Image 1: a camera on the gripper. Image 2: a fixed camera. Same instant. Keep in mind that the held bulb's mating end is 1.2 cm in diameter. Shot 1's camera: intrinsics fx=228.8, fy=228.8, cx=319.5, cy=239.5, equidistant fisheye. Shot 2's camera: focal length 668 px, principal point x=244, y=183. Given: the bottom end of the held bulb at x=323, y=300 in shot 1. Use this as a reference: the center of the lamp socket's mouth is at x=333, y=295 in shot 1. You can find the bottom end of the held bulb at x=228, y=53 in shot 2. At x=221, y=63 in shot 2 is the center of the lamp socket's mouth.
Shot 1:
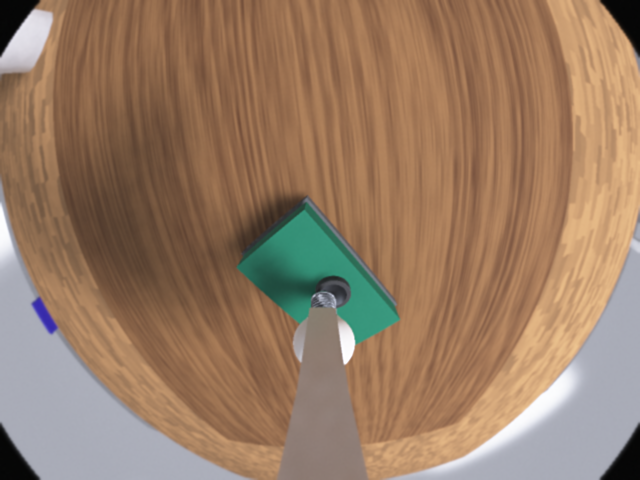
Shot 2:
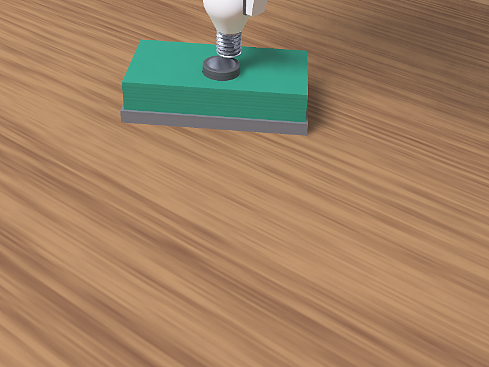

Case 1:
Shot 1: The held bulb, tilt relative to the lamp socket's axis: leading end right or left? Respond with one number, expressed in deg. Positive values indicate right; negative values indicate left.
0
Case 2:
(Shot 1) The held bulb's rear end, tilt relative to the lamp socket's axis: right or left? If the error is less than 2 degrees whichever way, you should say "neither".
neither
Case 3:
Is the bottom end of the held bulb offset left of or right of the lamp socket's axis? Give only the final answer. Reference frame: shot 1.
Left
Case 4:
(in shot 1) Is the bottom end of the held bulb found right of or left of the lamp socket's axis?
Left
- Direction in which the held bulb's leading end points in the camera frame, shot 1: [0.01, -0.42, 0.91]
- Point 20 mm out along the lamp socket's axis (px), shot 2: x=222, y=23
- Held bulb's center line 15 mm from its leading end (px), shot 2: x=229, y=22
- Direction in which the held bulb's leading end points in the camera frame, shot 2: [-0.03, 0.81, 0.58]
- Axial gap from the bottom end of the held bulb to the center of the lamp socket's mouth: 3.7 mm
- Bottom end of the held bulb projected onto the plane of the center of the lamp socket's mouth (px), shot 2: x=228, y=60
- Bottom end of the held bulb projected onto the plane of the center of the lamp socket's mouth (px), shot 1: x=323, y=295
